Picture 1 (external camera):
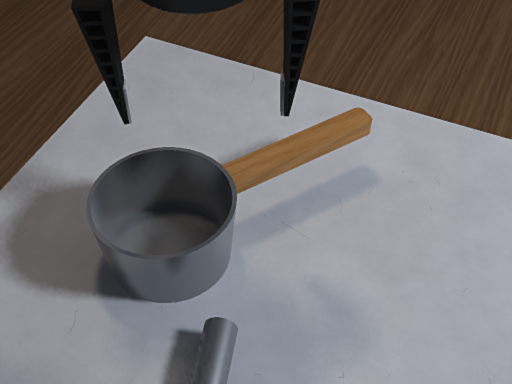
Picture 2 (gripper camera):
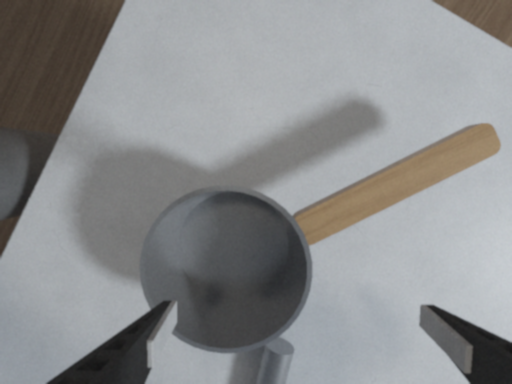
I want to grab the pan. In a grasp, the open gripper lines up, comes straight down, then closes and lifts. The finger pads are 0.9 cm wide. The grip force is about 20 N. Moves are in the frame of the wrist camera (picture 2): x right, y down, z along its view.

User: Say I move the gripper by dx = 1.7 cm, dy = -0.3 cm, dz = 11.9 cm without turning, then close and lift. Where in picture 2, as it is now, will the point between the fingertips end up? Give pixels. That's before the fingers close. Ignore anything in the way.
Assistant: (299, 252)

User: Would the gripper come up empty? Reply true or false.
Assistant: false

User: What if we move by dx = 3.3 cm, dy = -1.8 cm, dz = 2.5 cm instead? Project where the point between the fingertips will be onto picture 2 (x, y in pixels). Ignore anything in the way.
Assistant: (356, 257)
